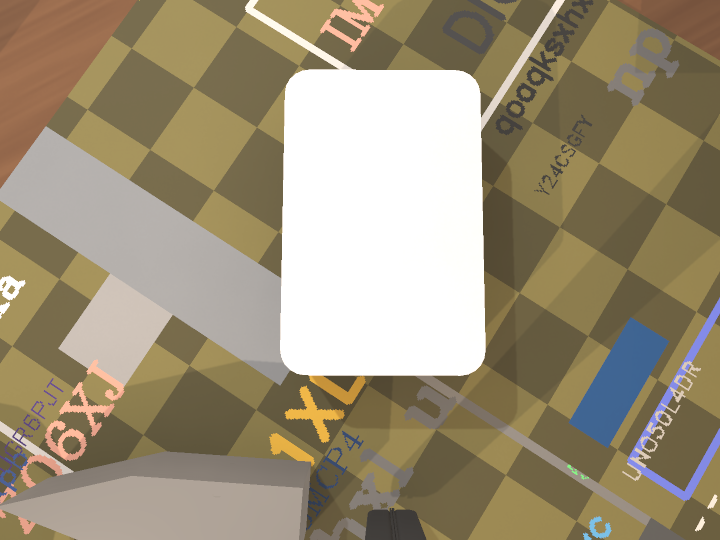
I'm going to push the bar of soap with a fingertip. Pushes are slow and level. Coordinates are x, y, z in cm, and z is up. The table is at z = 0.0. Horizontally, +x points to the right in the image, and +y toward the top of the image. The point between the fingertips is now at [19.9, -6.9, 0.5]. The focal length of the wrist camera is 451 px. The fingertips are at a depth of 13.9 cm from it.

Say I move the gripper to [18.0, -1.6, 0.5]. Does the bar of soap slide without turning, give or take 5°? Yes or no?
No

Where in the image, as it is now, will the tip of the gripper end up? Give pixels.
[330, 340]

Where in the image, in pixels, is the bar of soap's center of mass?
[380, 226]
